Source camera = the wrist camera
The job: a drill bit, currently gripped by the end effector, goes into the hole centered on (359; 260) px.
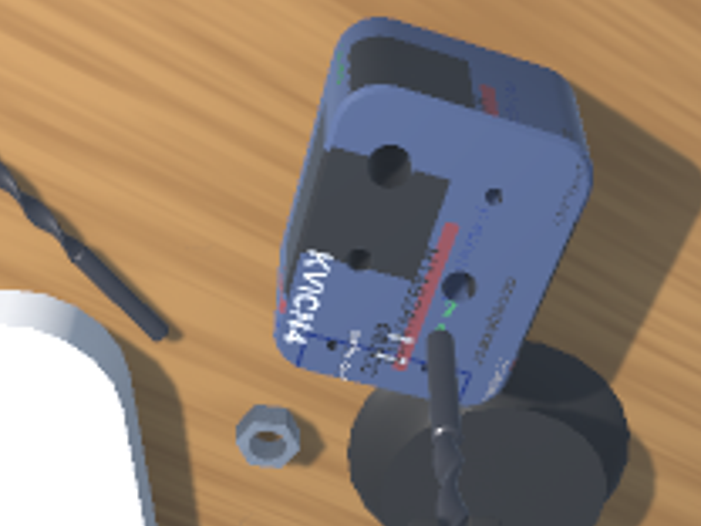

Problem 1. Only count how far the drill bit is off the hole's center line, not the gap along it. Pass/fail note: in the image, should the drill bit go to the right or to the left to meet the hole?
To the left
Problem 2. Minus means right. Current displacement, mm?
-13.1 mm
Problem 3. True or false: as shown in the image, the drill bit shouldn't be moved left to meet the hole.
False
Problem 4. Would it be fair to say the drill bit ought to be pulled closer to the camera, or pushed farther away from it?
pushed
